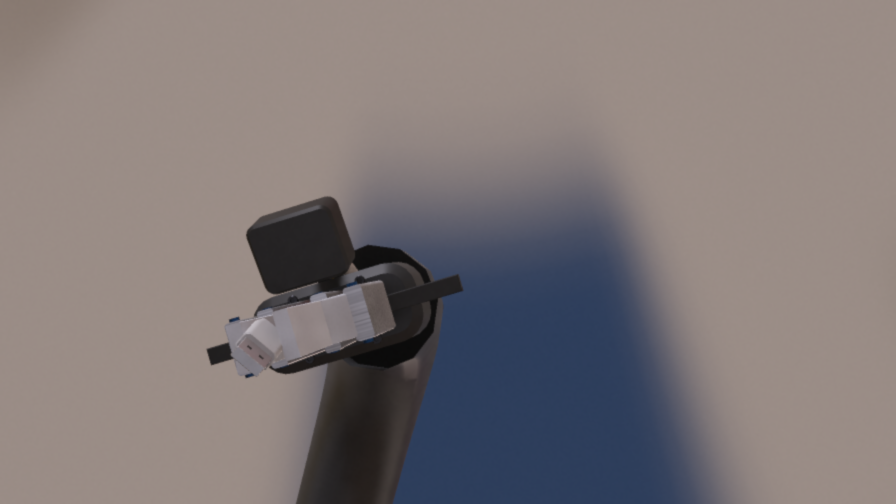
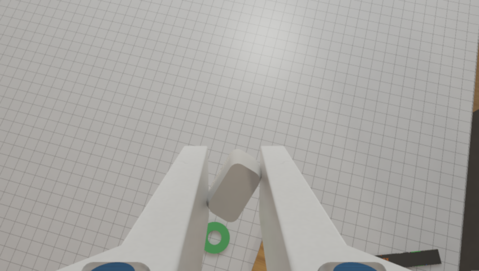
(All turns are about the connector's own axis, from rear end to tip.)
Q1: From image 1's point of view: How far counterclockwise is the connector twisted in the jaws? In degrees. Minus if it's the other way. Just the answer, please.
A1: 31

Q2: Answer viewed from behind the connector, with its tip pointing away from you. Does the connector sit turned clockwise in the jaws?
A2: yes

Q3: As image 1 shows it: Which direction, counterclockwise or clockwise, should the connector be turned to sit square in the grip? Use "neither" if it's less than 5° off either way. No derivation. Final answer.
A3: clockwise

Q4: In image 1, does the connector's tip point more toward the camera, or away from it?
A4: toward

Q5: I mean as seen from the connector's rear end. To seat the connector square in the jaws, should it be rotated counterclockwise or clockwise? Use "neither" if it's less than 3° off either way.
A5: counterclockwise
